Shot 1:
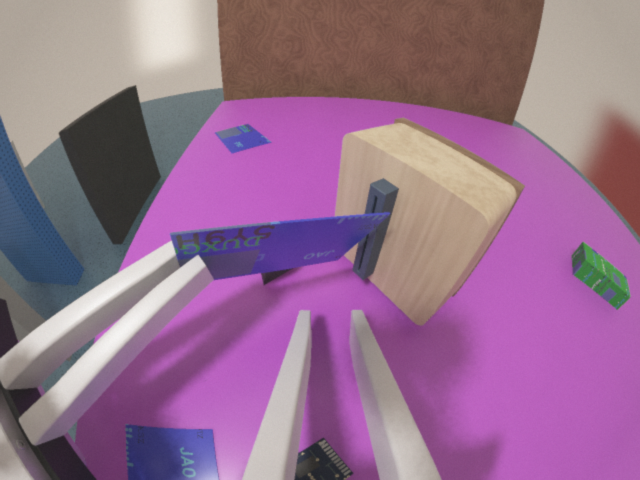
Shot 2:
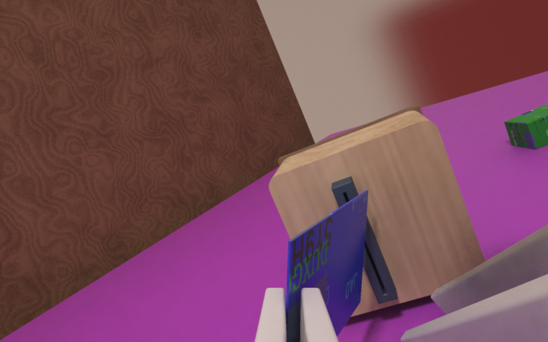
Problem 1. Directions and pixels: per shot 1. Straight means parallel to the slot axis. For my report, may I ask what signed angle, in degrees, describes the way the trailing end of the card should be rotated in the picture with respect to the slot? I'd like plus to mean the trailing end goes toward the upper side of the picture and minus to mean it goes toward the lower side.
-17.4°
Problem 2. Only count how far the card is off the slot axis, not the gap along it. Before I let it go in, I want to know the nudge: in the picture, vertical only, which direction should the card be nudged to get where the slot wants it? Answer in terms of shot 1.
Down
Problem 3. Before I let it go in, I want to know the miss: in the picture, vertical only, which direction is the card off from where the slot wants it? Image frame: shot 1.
Up
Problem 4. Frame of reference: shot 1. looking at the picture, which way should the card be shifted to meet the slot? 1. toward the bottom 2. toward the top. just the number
1
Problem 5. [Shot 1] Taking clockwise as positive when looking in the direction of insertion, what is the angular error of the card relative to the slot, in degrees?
23.5°
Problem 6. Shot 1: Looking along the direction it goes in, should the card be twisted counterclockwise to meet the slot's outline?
Yes.
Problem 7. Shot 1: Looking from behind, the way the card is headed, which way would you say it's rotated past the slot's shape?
Clockwise.
